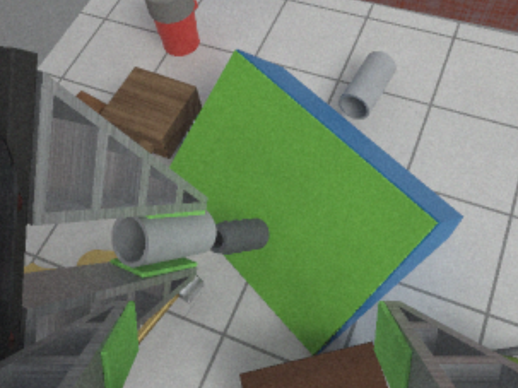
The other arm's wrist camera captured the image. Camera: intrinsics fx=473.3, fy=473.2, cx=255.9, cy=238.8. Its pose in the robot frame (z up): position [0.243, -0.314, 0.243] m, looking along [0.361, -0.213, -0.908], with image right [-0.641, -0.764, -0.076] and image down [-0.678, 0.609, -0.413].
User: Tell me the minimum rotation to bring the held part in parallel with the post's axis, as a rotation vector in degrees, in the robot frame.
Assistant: [1, 0, 0]
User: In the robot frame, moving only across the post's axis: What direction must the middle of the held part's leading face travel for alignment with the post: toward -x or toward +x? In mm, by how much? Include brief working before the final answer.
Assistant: Move toward the bottom of the picture ≈ 4.6 mm, along [-0.75, 0.50, -0.44]
Move further from the camera ≈ 2.2 mm, along [0.67, 0.56, -0.49]
x: 4.6 × -0.75 + 2.2 × 0.67 = -2.0 mm
Answer: -x, 2.0 mm
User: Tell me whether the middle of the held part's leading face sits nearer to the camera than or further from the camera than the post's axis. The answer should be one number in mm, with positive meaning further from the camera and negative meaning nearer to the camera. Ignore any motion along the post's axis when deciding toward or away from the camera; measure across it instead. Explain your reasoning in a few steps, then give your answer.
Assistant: Leading end at (198, 230), post at (215, 239)
Gap along the axis ≈ 12.6 mm
Pushed straight on, it lands at (218, 227)
Its miss has a component of 4.2 px nearer to the camera
Scale that way ≈ 1.89 px/mm
Offset = 4.2 / 1.89 = 2.2 mm
Answer: -2.2
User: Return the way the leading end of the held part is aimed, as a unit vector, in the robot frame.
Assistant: [0.01, -0.67, -0.74]
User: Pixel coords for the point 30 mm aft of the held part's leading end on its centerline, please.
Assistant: (139, 238)
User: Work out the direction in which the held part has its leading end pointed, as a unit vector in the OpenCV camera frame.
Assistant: [0.56, -0.11, 0.82]
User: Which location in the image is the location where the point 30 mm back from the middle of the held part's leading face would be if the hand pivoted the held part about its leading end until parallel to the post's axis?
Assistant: (139, 237)
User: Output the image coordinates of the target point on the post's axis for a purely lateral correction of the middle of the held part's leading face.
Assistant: (195, 242)
